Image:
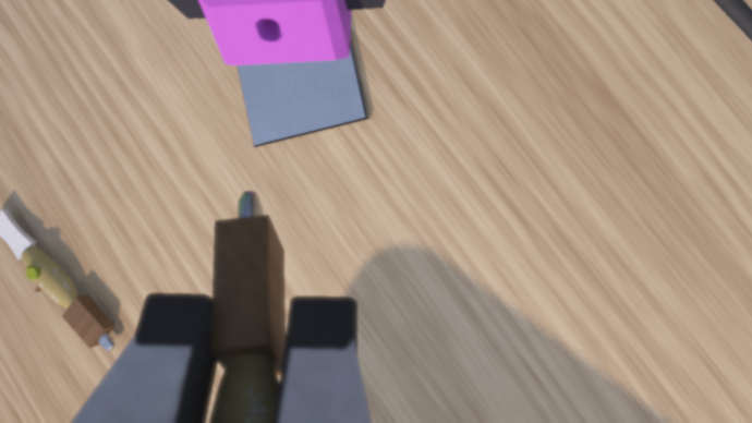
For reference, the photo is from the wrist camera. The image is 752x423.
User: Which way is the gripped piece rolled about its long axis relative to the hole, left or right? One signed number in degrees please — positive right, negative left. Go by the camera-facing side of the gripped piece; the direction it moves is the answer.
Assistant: 0

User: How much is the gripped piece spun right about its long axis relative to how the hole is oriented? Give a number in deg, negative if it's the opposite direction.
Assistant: 0

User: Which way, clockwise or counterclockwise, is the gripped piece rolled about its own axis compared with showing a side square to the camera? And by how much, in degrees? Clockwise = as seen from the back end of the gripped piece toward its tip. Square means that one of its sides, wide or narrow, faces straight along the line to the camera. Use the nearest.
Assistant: Counterclockwise, 13°

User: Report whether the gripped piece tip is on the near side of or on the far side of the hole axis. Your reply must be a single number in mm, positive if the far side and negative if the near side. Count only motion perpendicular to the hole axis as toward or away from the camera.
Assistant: -0.2

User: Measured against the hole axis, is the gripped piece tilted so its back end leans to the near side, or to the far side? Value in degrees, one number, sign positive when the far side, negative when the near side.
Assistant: -1

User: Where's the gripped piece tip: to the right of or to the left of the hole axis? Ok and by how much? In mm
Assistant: 0.0 mm

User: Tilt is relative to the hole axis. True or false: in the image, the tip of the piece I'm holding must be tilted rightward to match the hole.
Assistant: True

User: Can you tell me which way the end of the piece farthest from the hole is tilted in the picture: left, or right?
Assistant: Right
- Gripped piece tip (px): (250, 197)
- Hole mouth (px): (269, 30)
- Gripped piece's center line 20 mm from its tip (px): (249, 377)
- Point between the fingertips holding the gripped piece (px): (254, 324)
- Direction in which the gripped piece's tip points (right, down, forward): [-0.08, -0.83, 0.56]
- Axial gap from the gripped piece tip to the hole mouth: 23.4 mm
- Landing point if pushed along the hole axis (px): (269, 29)
